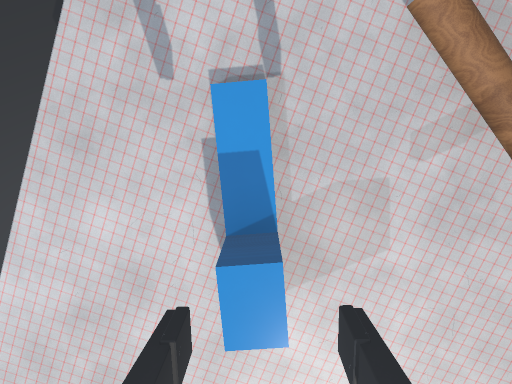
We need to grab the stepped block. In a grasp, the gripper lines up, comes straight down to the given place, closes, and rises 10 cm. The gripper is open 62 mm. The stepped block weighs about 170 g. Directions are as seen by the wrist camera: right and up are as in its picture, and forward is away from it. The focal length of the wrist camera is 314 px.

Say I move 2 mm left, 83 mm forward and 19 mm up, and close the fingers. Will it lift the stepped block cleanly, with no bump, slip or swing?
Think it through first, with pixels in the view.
Open fingertips: (213, 249) and (303, 248)
Their height above the table: 33 mm
Way in: clear.
The fingers overlap it by 34 mm from their tips.
Width at the pads: 39 mm
Once gripped, the pads press on it head-on.
Weight: about 170 g
Center of mass: (252, 251), 5 mm horizontally from the middle of where it's gripped
The pads can hold that.
Answer: Yes
